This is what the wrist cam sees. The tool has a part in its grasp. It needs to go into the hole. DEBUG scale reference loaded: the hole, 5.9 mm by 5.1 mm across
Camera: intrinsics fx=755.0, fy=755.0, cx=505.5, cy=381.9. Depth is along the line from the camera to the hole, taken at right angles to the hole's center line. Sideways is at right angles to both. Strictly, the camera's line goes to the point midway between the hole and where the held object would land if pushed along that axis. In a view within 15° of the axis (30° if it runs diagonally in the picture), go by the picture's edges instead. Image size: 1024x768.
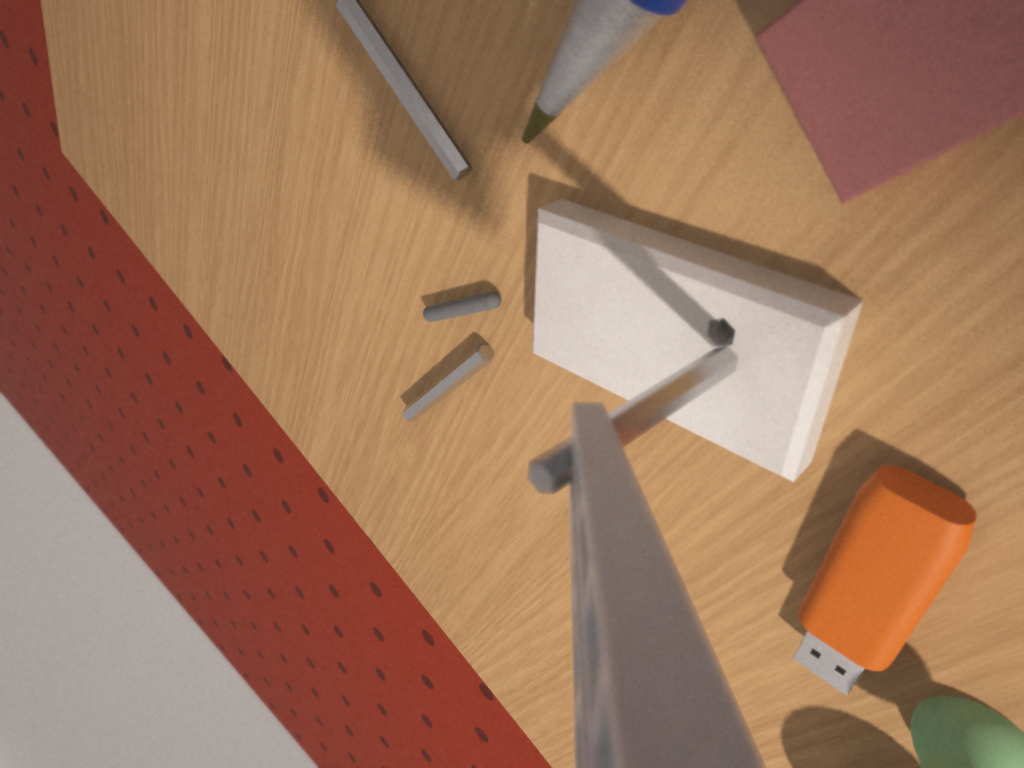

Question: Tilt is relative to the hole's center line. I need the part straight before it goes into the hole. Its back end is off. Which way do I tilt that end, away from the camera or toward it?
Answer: Away from the camera.
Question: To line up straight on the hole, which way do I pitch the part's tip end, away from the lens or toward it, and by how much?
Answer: Toward the lens, 4°
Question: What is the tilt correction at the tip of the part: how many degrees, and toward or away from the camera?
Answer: 4° toward the camera
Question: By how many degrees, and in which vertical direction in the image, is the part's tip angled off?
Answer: 3° down
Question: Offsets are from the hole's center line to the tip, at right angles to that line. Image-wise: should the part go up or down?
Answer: Up
